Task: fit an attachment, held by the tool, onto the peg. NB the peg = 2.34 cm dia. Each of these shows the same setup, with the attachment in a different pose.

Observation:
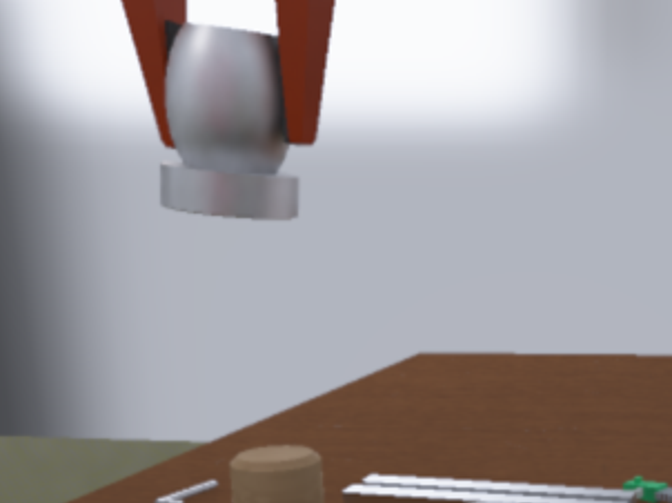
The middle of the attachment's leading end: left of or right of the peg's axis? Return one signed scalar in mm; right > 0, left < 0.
-6

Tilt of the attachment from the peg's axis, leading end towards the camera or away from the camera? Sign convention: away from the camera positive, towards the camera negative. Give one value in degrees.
6.1

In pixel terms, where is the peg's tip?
[275, 453]

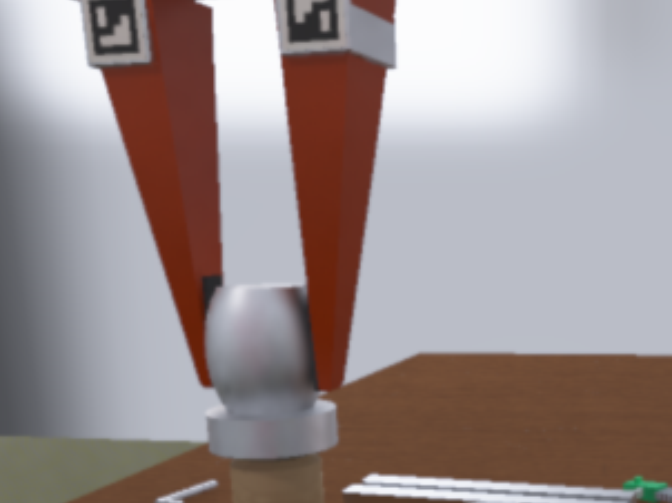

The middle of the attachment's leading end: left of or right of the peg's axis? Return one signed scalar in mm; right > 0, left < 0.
0

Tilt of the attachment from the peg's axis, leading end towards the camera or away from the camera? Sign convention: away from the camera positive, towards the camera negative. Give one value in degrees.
0.0

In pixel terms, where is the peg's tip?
[275, 453]

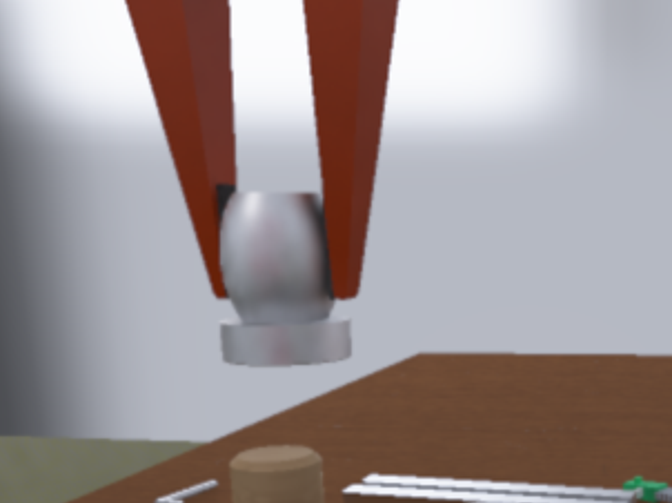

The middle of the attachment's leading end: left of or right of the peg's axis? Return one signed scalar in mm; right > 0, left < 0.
5

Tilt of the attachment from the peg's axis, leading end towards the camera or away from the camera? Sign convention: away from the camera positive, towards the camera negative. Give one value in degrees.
-0.2

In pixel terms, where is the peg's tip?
[275, 453]

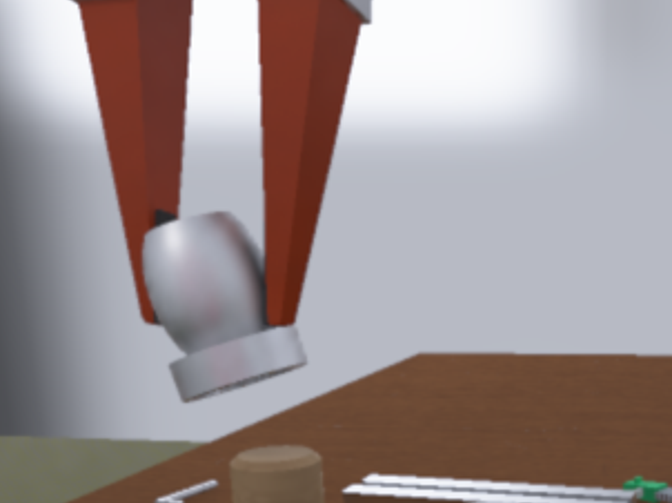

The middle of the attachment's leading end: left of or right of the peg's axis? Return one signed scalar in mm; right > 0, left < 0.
-6

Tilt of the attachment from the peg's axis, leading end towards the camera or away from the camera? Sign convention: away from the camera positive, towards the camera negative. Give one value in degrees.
-10.7

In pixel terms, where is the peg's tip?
[275, 453]

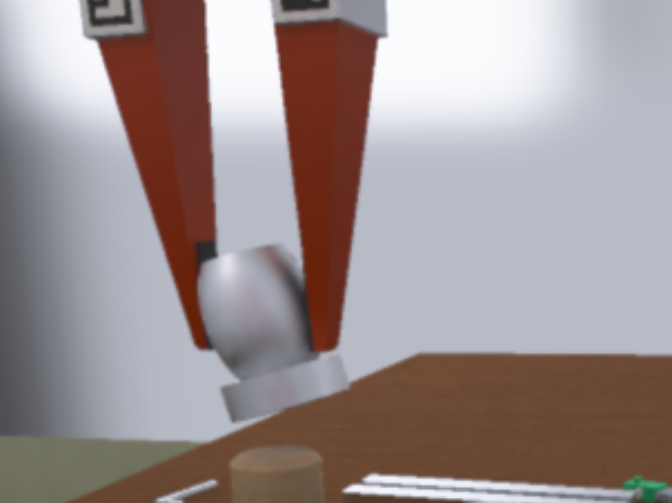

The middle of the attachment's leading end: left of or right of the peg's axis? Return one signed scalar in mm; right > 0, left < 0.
5

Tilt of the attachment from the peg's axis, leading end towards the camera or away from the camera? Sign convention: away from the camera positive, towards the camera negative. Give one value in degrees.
-7.4

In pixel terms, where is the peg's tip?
[275, 453]
